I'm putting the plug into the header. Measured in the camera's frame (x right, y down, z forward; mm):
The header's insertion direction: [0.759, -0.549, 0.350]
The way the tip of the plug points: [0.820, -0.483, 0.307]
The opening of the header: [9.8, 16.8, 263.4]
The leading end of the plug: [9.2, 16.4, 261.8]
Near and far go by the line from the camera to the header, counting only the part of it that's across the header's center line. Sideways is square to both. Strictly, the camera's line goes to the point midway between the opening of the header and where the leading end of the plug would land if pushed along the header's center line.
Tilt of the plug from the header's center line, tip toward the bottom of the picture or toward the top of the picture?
down

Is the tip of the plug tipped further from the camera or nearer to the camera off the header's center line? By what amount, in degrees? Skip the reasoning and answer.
2.1° nearer

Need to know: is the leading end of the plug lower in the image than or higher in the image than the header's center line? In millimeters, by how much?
0.5 mm higher

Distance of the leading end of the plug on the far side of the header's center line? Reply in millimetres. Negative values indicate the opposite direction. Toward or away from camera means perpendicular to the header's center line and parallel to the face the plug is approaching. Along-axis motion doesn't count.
-1.4
